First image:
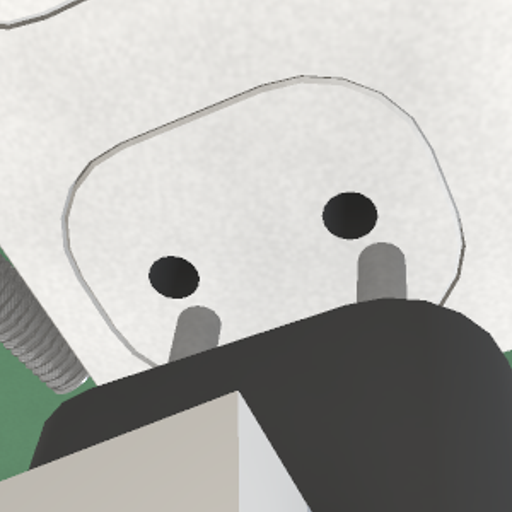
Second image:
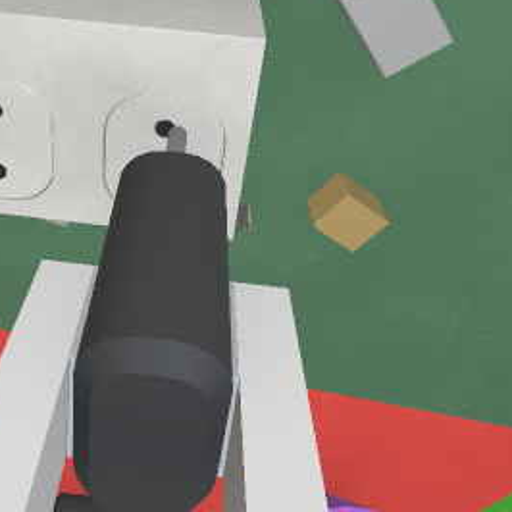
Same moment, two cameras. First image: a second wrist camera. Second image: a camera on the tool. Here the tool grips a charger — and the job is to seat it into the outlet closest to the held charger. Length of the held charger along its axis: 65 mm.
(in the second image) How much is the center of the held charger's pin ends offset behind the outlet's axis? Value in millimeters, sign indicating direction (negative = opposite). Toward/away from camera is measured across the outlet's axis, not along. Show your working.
The second image: tip at (174, 164), outlet at (162, 159)
The first image: tip at (287, 290), outlet at (259, 247)
Let g be the gap along the axis, d the offset away from the second image's camera, and s the offset to the right in the second image
s ≈ 3.2 mm
In the second image it looks 0.8 mm out along the axis: 0.61 g + 0.79 d - 0.01 s = 0.8
In the first image it looks 3.4 mm across the axis (right is positive): -0.85 d + 0.52 s = 3.4
Solving: g = 4.0 mm, d = -2.0 mm
So: -2.0
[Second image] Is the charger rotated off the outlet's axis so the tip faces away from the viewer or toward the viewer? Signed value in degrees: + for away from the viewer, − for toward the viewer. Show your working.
If it were straight, the charger would be seen about 38° from end-on
It's seen about 37° from end-on
Its tail end leans 38 - 37 = 1° toward the viewer, so its tip points away from the viewer
So: 1
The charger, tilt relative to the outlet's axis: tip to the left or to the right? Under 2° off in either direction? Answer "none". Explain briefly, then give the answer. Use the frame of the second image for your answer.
Tip at (174, 164)
50 mm back along its center line: (155, 353)
If it were straight, that would be at (152, 356)
The difference has a component of 2.8 px to the right
At about 6.13 px/mm, that's 2.8 / 6.13 = 0.5 mm
Its tail end leans asin(0.5 / 50) = 1° that way, so its tip points to the left
So: none
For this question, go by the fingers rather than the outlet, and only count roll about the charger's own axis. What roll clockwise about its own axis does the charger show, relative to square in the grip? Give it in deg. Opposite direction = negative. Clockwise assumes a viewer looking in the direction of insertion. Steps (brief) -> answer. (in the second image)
Across its tip, its midline runs from (166, 164) to (183, 165)
Square in the fingers, that would run from (166, 164) to (183, 165)
So it's rolled about 0°
So: 0
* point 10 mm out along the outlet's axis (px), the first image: (248, 307)
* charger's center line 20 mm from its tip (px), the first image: (273, 431)
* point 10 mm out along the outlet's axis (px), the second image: (158, 185)
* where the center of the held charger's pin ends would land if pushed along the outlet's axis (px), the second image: (175, 155)
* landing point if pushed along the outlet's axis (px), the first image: (290, 267)
